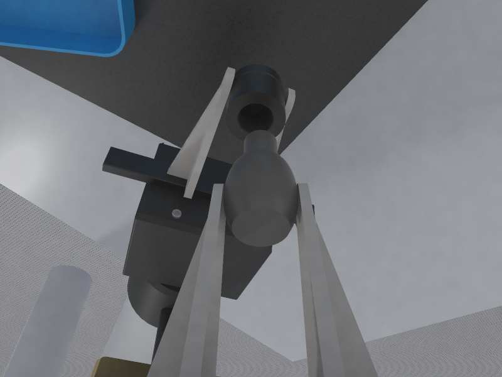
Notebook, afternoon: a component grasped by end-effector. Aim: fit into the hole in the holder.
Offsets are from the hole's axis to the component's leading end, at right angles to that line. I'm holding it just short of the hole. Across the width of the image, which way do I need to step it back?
To the left.
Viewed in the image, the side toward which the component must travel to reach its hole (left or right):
Left
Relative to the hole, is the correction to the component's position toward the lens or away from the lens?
Toward the lens
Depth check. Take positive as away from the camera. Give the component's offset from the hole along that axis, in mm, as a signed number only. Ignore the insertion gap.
+1.5
